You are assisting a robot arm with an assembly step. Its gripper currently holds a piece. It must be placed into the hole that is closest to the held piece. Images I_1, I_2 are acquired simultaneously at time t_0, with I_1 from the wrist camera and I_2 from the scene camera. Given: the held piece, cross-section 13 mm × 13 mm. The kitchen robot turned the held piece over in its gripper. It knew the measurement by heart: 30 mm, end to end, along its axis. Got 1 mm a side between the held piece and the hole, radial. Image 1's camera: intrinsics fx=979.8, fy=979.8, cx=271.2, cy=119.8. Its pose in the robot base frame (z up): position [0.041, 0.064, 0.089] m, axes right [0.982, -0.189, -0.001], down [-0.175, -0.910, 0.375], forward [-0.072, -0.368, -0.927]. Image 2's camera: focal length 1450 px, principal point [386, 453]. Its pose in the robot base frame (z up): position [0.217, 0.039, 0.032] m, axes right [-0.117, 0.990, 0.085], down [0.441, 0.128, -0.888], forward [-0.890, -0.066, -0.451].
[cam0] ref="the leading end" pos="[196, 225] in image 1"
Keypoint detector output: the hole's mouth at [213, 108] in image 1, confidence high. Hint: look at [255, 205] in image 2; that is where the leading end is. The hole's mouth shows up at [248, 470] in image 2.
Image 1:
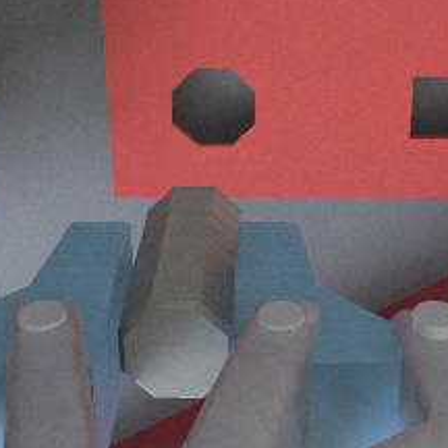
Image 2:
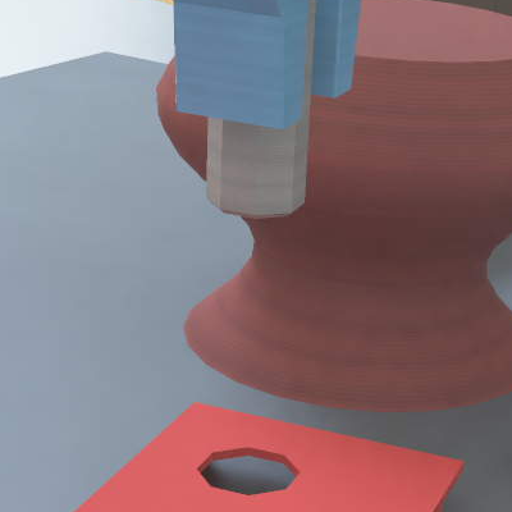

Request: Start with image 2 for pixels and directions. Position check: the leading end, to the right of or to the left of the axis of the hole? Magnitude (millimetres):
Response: left, 1 mm
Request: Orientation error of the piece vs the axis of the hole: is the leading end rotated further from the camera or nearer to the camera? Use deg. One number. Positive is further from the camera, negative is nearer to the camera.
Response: 0
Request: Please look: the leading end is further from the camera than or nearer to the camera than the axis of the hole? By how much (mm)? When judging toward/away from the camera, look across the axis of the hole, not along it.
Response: 0 mm
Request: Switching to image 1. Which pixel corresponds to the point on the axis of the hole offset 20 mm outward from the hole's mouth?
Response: [206, 153]
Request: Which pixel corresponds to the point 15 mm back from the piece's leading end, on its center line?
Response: [187, 283]
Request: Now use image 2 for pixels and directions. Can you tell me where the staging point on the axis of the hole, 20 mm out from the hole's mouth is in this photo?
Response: [254, 353]
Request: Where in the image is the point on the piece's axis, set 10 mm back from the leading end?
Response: [258, 136]
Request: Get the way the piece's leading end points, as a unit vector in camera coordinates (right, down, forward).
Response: [-0.08, 0.89, 0.45]
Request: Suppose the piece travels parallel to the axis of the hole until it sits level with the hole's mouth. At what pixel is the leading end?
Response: [243, 469]
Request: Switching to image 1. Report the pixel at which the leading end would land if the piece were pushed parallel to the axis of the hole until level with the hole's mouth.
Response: [213, 112]
